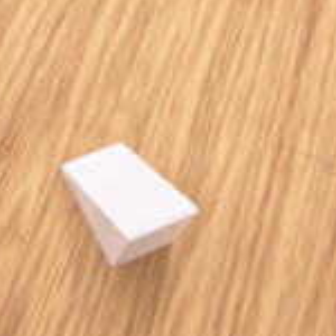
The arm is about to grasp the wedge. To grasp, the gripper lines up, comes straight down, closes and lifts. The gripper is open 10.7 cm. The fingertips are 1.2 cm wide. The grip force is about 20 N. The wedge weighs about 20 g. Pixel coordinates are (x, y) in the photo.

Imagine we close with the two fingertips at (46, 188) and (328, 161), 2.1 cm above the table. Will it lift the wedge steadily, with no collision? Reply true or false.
false
